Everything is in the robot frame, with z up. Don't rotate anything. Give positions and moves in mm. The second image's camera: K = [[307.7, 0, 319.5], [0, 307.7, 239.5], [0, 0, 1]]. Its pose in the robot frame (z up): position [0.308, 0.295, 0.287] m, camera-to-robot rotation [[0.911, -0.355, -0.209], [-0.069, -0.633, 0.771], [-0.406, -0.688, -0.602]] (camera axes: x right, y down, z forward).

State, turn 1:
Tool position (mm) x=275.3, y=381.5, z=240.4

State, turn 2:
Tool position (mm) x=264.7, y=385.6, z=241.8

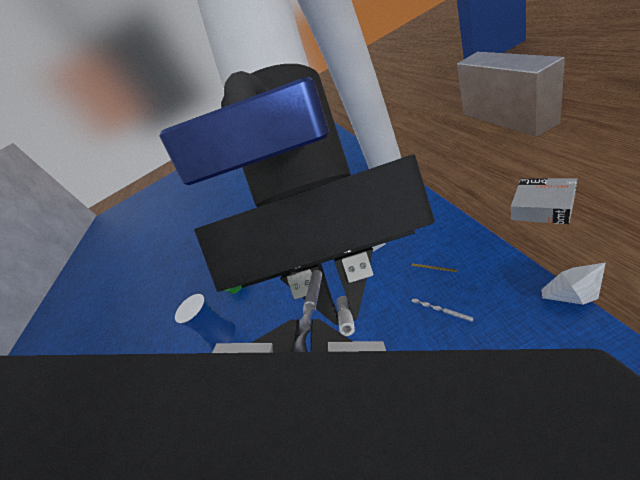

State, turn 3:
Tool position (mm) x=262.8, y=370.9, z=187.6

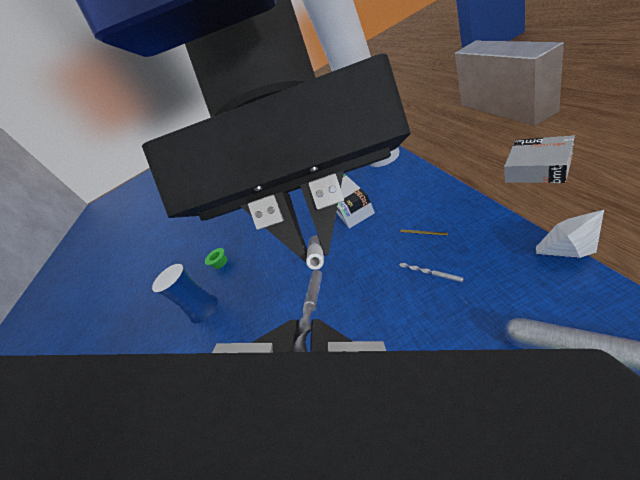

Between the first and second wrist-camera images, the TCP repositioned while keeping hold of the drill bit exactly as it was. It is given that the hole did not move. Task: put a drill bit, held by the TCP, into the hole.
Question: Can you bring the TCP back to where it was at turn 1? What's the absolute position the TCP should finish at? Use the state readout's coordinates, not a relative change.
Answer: x=275.3, y=381.5, z=240.4
